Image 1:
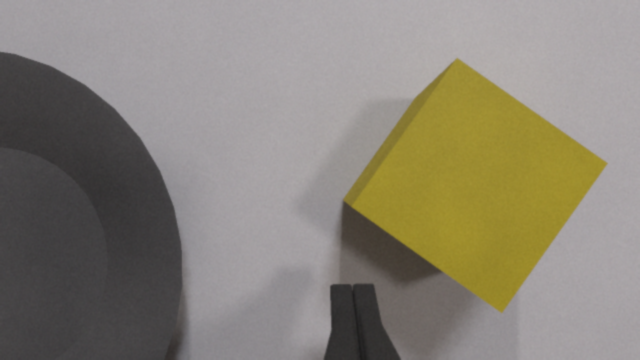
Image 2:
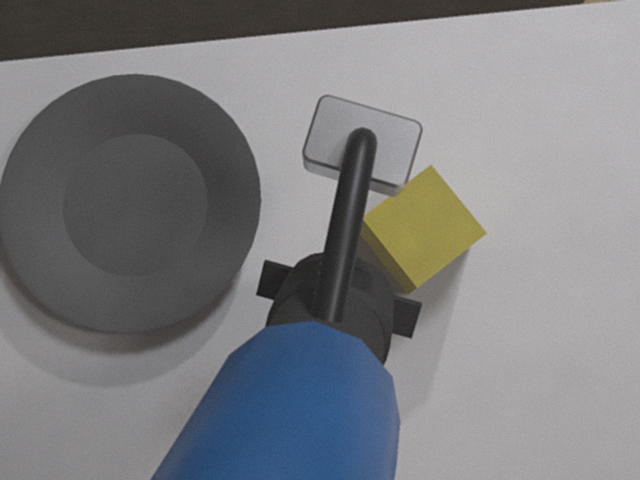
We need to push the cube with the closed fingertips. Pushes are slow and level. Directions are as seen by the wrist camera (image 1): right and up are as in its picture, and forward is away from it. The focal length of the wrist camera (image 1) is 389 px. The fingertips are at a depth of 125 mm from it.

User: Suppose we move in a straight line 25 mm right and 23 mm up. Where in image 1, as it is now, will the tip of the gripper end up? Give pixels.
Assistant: (429, 222)

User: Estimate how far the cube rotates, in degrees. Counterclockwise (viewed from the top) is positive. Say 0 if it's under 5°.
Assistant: 0
